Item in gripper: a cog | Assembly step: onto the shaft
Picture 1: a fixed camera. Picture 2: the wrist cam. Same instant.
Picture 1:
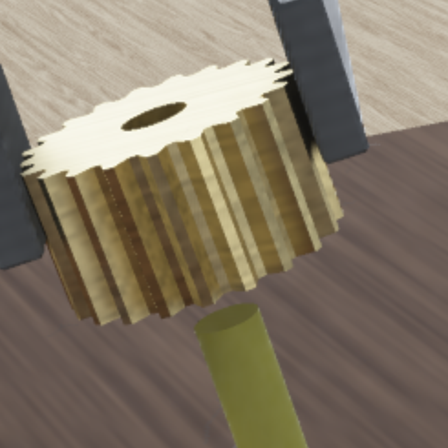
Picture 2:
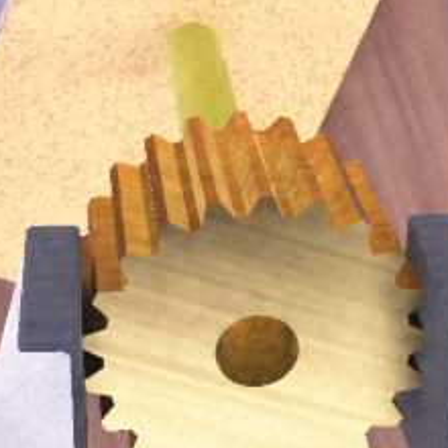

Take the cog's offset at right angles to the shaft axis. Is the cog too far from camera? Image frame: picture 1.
Yes
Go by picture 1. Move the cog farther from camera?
No
